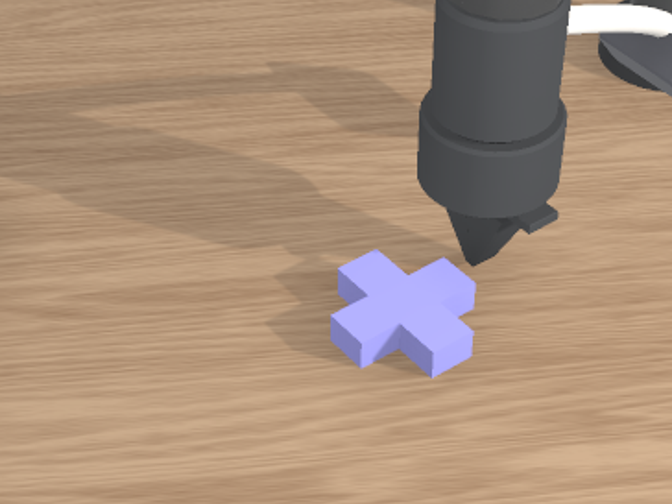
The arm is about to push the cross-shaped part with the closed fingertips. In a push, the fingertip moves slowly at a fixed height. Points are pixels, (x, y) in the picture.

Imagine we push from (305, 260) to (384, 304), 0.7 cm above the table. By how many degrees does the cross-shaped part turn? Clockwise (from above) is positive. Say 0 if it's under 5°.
0
